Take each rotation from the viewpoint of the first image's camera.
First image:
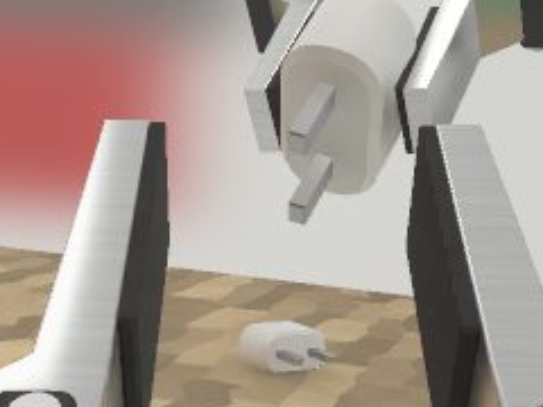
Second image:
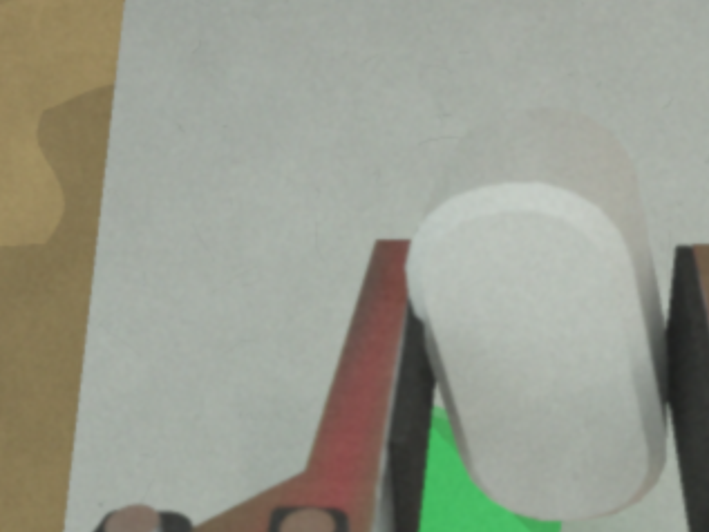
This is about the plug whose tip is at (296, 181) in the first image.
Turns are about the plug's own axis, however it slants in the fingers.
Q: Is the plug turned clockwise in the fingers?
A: Yes
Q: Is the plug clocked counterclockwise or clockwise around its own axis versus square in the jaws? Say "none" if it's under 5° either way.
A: Clockwise
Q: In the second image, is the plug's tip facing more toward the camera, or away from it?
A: Away
